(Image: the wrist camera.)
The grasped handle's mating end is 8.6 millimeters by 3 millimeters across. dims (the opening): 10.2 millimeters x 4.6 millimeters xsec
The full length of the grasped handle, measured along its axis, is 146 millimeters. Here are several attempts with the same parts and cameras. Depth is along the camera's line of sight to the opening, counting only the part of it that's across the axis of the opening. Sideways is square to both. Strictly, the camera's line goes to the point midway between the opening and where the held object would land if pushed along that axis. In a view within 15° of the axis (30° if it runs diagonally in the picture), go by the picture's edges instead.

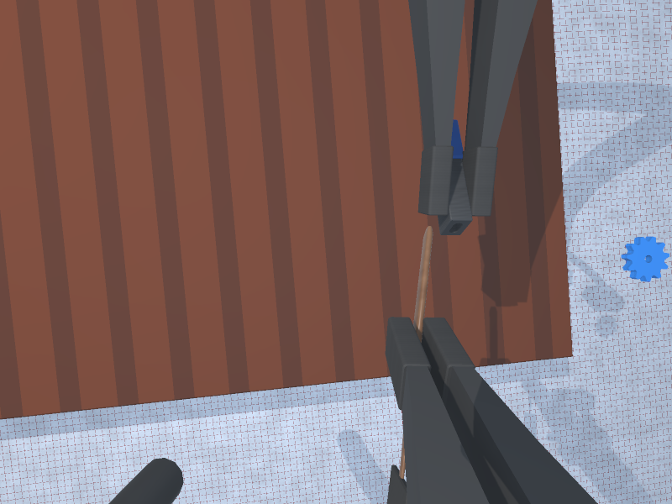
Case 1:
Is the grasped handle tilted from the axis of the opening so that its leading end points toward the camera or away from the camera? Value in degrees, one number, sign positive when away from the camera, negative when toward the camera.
-2
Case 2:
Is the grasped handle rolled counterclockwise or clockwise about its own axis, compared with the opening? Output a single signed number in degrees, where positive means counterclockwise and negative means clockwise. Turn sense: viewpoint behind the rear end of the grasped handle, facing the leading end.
0
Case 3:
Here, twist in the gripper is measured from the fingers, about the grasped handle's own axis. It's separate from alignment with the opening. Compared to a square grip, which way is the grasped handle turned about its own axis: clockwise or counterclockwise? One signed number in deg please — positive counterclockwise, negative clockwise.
1
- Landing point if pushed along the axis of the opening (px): [428, 226]
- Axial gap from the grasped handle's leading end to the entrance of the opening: 1 mm

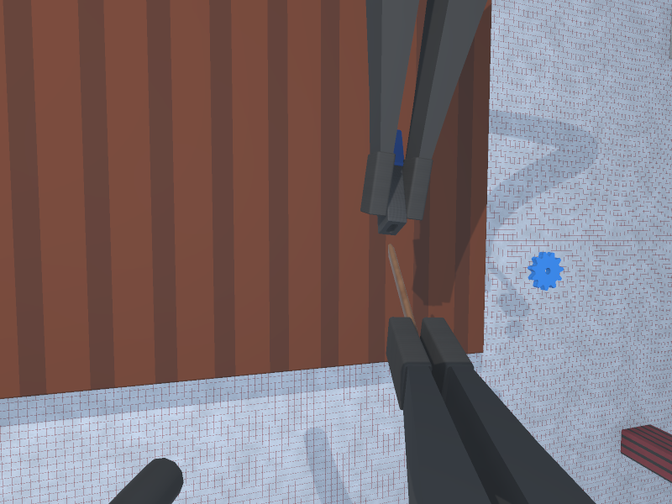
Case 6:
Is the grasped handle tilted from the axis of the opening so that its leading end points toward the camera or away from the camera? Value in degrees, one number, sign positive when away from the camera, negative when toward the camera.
16
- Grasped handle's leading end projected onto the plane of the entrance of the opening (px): [388, 232]
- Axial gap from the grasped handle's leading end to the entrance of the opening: 9 mm

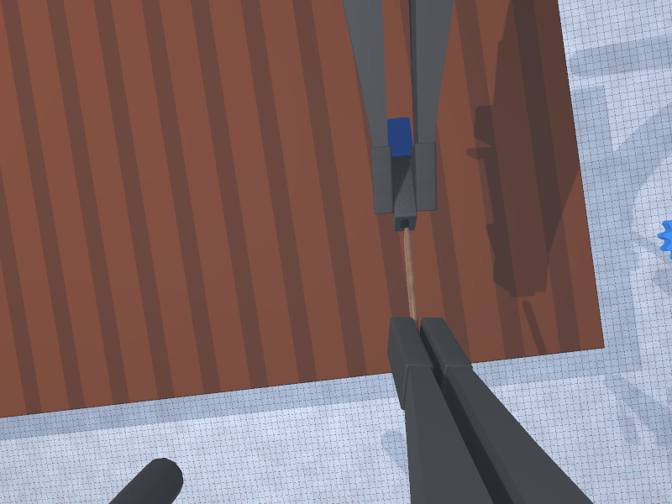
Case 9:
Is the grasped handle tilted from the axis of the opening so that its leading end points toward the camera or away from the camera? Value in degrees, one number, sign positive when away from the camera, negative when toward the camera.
0
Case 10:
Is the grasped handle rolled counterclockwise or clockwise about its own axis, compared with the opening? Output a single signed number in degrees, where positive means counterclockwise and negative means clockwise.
0
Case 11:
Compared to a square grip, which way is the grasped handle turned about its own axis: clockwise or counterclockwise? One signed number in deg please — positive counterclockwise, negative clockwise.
9
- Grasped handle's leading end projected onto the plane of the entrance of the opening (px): [405, 224]
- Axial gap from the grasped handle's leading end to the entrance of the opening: 3 mm

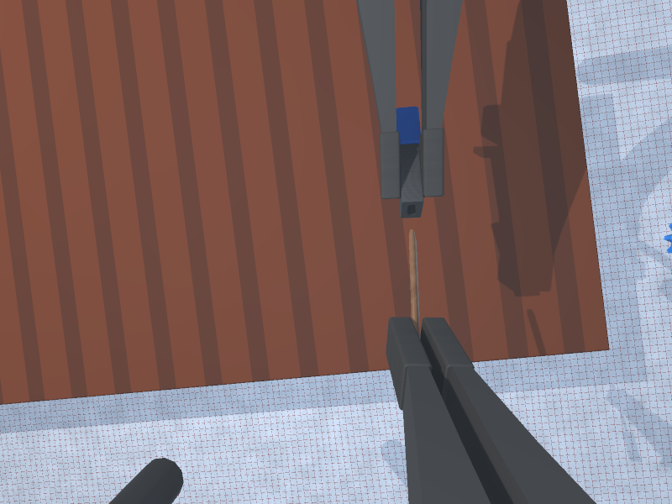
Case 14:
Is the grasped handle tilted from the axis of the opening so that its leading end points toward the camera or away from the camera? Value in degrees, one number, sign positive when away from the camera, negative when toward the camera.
1
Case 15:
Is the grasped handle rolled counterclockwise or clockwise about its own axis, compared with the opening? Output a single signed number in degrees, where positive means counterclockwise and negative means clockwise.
11
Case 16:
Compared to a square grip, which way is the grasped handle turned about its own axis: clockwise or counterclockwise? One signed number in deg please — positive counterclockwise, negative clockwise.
21
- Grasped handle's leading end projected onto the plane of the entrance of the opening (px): [411, 213]
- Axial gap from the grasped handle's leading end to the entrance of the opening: 11 mm

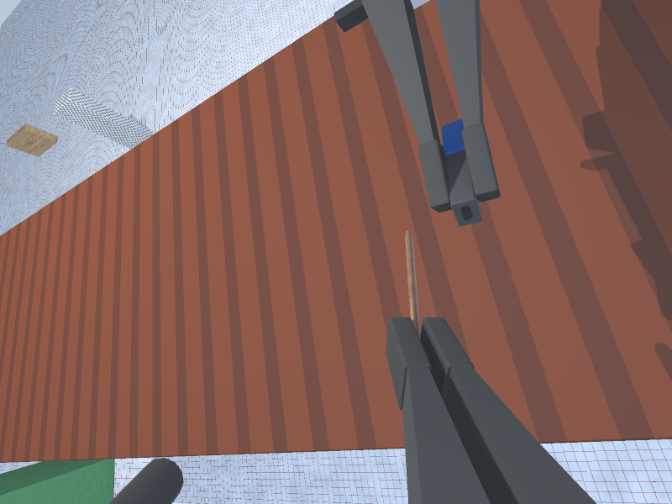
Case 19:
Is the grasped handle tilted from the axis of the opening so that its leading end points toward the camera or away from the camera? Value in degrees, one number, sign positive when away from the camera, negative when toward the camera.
-11
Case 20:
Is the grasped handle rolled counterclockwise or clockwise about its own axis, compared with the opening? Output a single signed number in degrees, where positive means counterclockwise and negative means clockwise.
-9
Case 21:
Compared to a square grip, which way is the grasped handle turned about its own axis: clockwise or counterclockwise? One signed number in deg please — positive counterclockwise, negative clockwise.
23
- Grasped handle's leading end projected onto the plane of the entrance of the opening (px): [408, 229]
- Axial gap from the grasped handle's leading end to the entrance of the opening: 2 mm

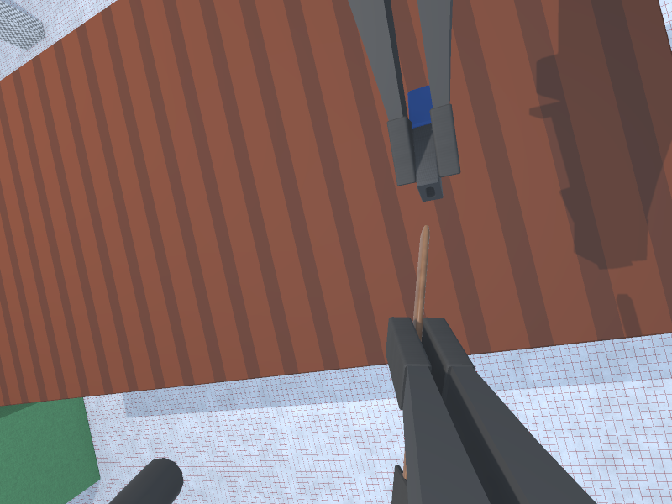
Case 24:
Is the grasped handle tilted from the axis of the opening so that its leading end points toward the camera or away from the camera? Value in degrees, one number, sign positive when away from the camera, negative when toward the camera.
-2
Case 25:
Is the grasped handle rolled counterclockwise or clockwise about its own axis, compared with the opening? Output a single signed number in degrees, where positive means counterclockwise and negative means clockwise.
-25
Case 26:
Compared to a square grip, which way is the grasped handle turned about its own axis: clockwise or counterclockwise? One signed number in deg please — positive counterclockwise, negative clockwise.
0
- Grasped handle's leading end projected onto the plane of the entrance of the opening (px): [423, 193]
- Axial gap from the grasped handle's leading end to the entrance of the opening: 19 mm

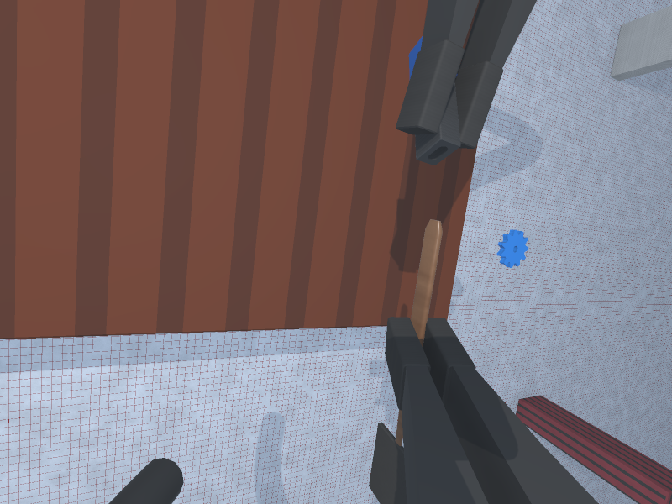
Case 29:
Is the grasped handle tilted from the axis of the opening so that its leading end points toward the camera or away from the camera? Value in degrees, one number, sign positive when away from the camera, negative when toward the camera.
-28
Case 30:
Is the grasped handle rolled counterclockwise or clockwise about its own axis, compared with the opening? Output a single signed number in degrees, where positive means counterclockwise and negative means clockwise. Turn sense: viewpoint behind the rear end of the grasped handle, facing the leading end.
-5
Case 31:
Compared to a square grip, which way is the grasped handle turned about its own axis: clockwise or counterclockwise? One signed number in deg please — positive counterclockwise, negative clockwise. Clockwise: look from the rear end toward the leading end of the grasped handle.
-26
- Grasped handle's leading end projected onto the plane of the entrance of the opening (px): [431, 157]
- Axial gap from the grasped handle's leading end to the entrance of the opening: 30 mm

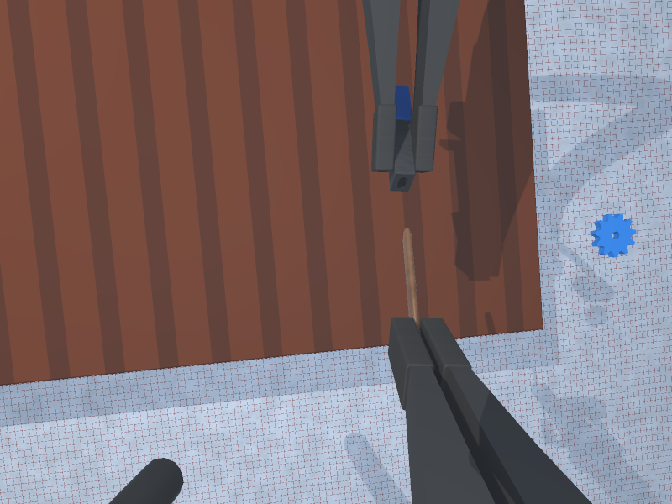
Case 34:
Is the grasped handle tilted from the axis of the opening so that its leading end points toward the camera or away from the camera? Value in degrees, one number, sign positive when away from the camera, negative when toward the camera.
0
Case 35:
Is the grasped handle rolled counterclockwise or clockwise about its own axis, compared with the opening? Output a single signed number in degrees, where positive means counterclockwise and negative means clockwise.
0
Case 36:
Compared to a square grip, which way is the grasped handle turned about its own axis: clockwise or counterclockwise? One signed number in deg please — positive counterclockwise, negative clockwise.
0
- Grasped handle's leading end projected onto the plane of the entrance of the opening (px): [402, 183]
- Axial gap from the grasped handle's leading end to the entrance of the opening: 28 mm
